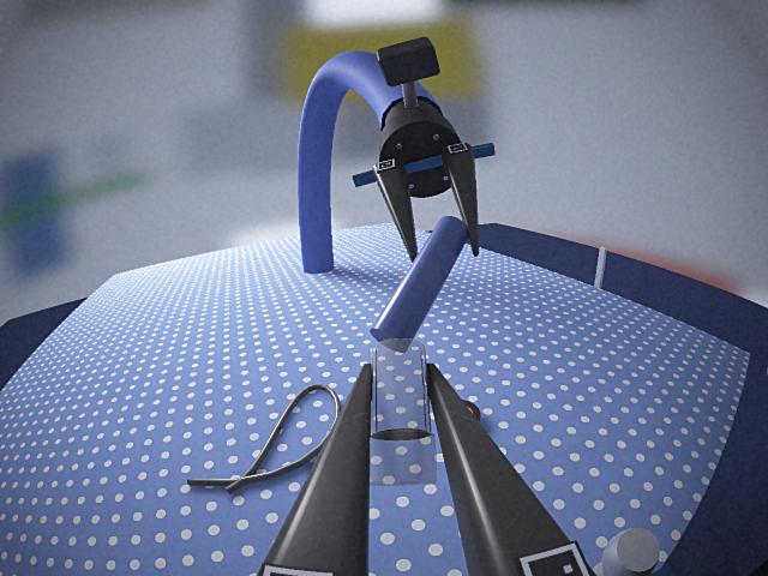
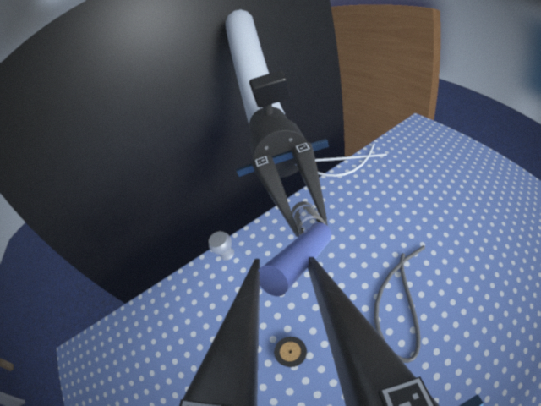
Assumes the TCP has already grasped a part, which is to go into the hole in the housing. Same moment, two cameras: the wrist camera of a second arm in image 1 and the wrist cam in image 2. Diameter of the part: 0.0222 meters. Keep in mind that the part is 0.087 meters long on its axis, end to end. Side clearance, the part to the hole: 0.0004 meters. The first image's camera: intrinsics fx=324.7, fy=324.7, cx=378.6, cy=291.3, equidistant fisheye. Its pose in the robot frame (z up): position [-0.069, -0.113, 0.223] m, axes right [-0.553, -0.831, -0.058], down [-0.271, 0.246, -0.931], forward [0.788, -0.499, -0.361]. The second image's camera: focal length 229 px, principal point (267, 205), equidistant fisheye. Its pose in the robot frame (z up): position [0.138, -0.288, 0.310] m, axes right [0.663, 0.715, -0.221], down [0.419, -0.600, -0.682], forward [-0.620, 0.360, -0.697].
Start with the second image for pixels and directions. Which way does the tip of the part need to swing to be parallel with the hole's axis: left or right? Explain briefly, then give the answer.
Tip at (320, 234)
50 mm back along its center line: (297, 256)
If it were straight, that would be at (334, 256)
The difference has a component of 34.3 px left
At about 1.33 px/mm, that's 34.3 / 1.33 = 25.8 mm
Its tail end leans asin(25.8 / 50) = 31° that way, so its tip points right
So: left
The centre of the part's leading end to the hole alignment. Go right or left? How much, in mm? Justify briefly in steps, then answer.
Tip at (320, 234), hole at (312, 229)
Gap along the axis ≈ 7.2 mm
Pushed straight in, it lands at (318, 231)
Its miss has a component of 6.0 px right
Scale that way ≈ 1.02 px/mm
Offset = 6.0 / 1.02 = 5.9 mm
So: 5.9 mm left
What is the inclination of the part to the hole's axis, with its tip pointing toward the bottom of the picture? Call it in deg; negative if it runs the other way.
-3
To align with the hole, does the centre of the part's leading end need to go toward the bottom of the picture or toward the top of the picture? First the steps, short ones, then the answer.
Tip at (320, 234), hole at (312, 229)
Gap along the axis ≈ 7.2 mm
Pushed straight in, it lands at (318, 231)
Its miss has a component of 1.9 px toward the bottom of the picture
Scale that way ≈ 1.0 px/mm
Offset = 1.9 / 1.0 = 1.9 mm
So: up
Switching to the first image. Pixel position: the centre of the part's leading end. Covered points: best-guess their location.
(388, 340)
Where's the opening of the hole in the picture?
(398, 350)
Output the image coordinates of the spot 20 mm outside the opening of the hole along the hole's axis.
(397, 316)
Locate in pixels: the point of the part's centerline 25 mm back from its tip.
(410, 303)
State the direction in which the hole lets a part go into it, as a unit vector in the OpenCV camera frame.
[0.01, 0.81, -0.58]
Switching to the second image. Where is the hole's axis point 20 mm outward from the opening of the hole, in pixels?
(316, 236)
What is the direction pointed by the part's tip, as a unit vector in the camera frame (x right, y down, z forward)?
[0.53, -0.23, 0.82]
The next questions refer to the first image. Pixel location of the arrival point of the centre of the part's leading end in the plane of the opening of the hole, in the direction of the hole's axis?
(388, 353)
